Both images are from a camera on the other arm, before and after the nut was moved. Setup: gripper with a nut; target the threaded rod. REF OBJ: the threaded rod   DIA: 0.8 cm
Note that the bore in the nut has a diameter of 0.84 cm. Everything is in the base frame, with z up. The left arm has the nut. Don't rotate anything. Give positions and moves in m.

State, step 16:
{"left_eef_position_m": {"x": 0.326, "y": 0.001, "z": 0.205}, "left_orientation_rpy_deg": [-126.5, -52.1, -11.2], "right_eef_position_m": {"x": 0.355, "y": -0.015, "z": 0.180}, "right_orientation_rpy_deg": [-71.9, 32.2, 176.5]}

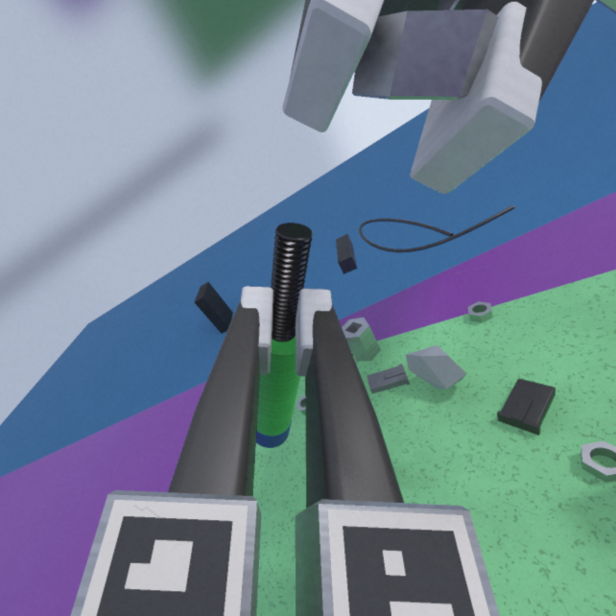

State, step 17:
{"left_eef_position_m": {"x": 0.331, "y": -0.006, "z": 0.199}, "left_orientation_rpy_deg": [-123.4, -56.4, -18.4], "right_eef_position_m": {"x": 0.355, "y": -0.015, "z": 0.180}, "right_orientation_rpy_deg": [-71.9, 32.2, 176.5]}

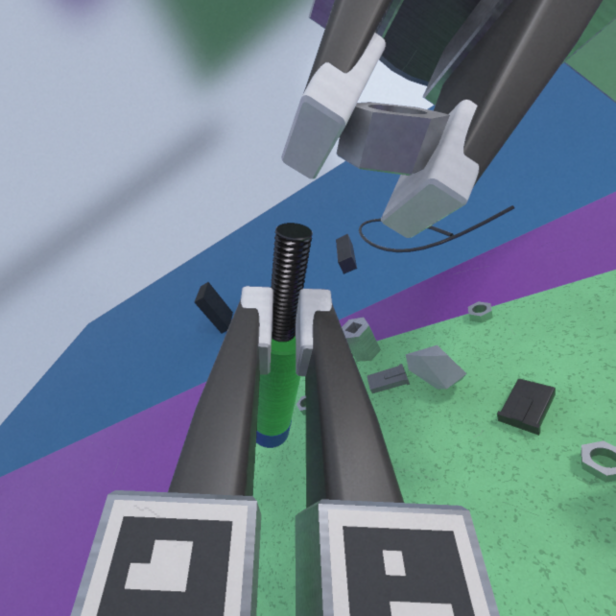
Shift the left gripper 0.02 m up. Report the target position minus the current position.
{"x": 0.000, "y": 0.000, "z": 0.020}
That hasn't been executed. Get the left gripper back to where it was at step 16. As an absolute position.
{"x": 0.326, "y": 0.001, "z": 0.205}
